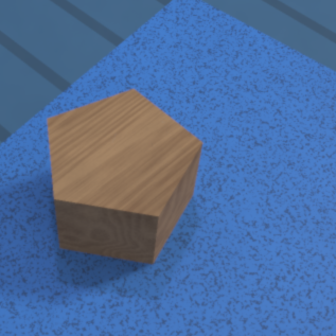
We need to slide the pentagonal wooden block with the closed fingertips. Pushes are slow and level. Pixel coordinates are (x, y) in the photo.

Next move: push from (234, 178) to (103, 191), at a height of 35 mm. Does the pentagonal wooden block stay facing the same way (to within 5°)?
No

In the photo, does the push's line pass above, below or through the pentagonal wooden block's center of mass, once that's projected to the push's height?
Below it

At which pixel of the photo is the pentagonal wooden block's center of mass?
(118, 177)

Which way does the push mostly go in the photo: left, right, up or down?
left
